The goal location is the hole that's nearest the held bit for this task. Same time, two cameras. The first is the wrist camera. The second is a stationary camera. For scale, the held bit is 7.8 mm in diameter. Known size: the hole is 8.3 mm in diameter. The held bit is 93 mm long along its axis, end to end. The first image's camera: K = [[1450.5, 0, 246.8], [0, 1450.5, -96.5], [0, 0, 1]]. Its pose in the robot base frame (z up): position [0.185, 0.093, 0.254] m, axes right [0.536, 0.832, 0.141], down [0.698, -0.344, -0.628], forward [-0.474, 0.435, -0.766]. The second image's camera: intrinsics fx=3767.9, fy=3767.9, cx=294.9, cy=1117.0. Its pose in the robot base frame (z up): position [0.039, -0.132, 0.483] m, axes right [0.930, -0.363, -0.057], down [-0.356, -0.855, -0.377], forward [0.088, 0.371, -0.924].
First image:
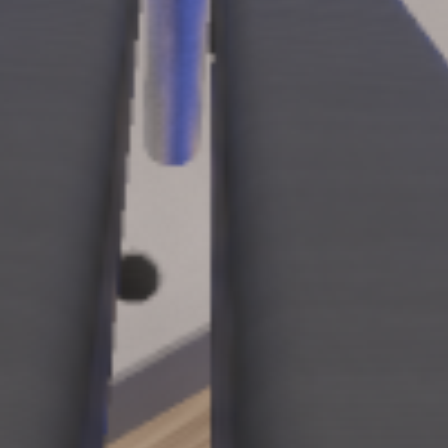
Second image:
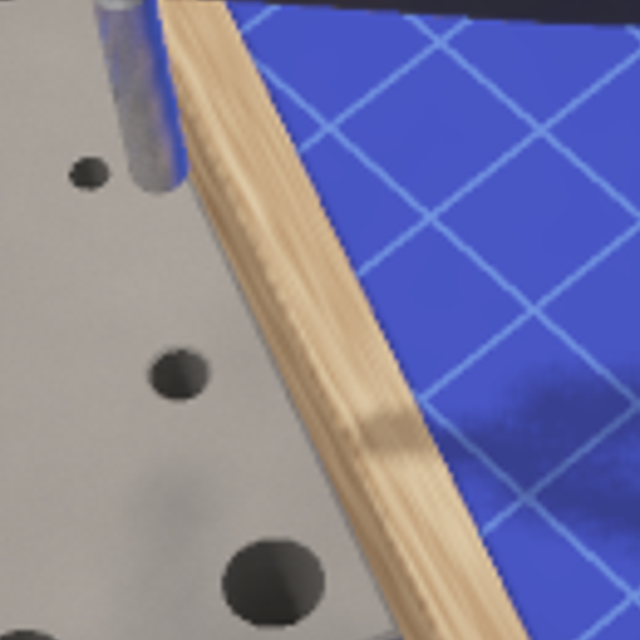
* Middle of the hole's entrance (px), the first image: (133, 277)
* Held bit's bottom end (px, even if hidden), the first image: (172, 144)
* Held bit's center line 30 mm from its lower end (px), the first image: (177, 17)
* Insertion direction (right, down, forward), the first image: [-0.14, 0.63, 0.77]
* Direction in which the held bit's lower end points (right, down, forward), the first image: [-0.06, 0.64, 0.77]
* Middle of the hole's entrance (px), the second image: (179, 373)
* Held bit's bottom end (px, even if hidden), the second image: (159, 170)
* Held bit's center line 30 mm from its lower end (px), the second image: (132, 36)
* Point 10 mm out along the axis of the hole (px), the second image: (173, 332)
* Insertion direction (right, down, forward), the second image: [0.06, 0.38, 0.92]
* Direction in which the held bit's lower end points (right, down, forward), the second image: [0.08, 0.31, 0.95]
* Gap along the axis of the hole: 44.3 mm
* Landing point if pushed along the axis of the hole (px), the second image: (188, 363)
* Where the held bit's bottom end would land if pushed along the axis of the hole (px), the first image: (144, 283)
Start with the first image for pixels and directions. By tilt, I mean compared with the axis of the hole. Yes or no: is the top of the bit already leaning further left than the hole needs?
yes
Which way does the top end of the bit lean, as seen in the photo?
Left
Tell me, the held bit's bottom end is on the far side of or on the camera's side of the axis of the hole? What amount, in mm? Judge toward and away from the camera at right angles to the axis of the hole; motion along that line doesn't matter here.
Camera's side, 0.7 mm
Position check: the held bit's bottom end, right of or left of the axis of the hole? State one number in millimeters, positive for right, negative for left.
1.8
